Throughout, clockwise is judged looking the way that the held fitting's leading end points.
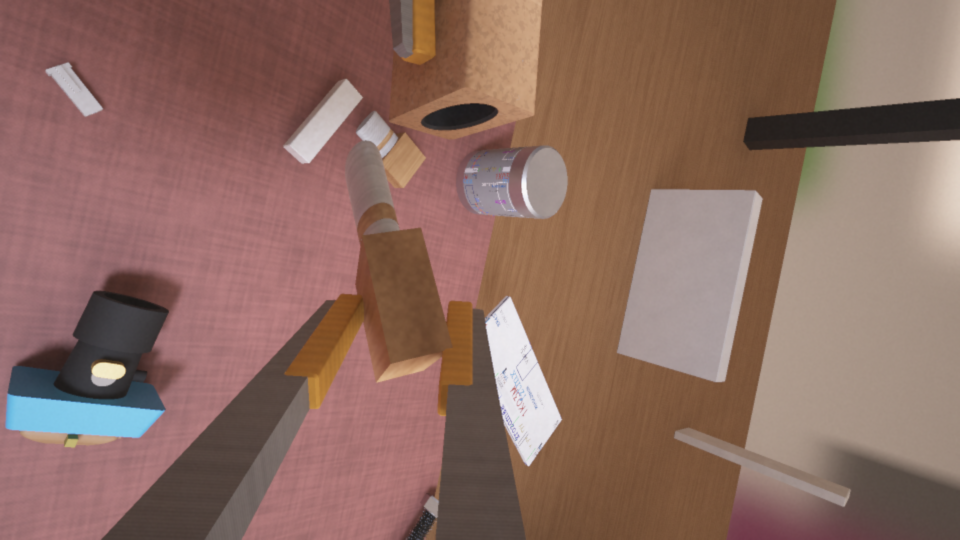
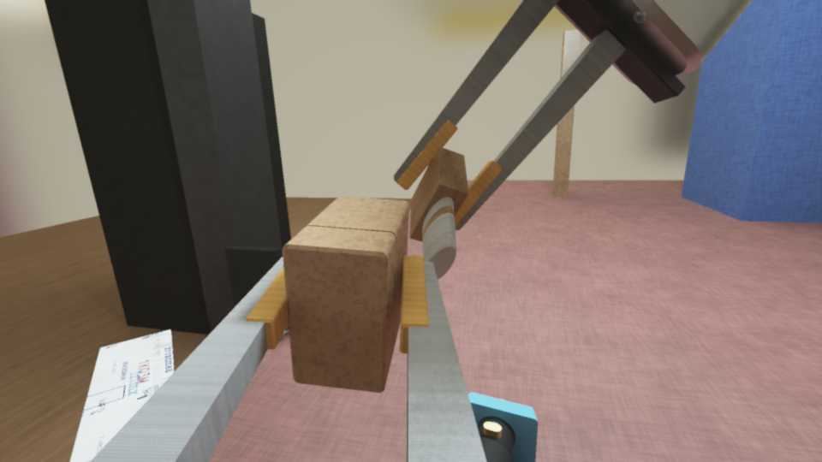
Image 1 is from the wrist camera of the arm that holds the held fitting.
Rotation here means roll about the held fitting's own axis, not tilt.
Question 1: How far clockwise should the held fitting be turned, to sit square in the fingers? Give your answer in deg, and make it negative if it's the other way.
-14
